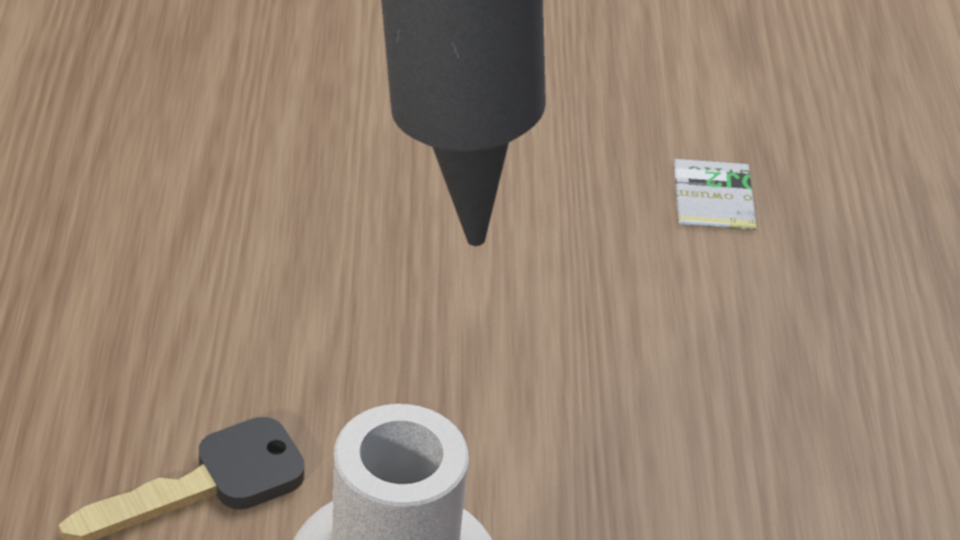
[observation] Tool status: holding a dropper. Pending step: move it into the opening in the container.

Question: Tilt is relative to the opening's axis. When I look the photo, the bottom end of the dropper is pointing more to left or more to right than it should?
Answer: right
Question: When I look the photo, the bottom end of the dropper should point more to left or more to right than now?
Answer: left
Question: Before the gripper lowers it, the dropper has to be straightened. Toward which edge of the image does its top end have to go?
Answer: Right
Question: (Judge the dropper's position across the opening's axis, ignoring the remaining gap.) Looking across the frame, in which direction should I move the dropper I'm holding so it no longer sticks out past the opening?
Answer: To the left.
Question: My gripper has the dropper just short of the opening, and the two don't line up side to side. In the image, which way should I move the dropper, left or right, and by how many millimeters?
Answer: Left, 7 mm
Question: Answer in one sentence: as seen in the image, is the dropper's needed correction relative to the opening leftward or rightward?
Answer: Its needed correction is leftward.
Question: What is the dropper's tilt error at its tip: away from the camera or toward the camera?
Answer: The tip is off by 4° toward the camera.
